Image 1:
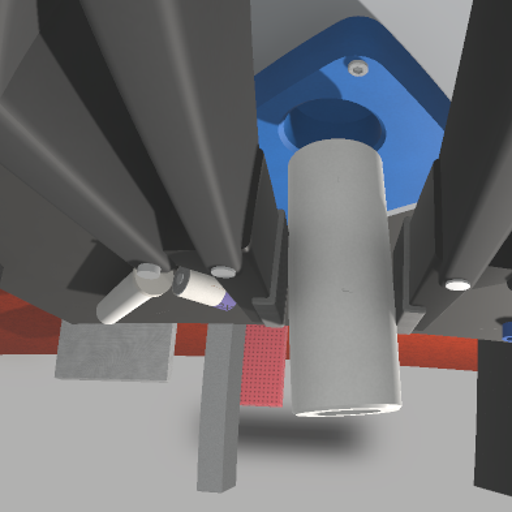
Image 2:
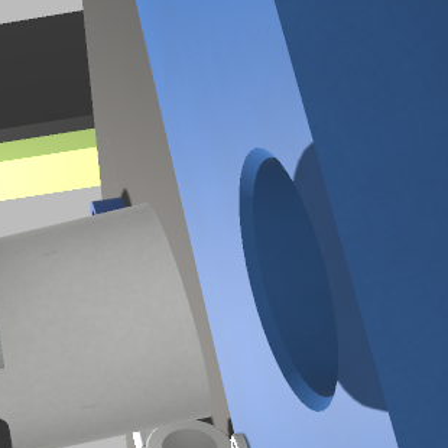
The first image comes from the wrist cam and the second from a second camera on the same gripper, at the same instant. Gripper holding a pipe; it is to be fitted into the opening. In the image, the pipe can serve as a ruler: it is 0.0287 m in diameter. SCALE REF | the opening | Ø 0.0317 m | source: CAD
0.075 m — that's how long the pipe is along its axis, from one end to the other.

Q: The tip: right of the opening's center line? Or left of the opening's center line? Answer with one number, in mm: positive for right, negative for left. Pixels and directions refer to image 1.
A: 1.9
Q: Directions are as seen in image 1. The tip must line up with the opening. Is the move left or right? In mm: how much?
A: left, 1.9 mm
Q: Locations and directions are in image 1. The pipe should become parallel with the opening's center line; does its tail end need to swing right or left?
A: left
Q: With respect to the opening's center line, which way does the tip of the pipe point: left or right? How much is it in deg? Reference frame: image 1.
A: left, 6 deg
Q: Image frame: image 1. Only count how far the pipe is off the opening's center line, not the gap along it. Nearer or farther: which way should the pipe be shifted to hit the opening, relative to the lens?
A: Farther
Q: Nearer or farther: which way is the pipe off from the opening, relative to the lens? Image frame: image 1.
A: Nearer
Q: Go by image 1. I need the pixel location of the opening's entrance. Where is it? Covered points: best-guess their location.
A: (332, 133)
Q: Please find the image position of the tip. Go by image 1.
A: (335, 167)
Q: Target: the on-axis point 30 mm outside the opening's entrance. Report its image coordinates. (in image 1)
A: (325, 209)
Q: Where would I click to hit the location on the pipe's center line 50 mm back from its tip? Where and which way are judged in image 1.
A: (342, 319)
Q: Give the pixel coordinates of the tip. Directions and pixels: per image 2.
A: (175, 306)
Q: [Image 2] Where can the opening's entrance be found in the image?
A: (282, 275)
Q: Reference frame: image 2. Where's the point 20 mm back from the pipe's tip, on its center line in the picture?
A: (30, 339)
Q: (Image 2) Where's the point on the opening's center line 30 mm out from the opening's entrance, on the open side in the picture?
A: (59, 307)
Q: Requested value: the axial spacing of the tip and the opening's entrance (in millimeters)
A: 14.6 mm
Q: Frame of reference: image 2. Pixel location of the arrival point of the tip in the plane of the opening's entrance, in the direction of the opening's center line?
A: (284, 291)
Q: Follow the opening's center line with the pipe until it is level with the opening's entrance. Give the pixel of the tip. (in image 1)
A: (338, 132)
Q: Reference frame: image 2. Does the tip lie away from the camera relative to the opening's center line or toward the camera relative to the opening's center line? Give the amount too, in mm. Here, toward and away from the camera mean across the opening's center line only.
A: away, 0.6 mm
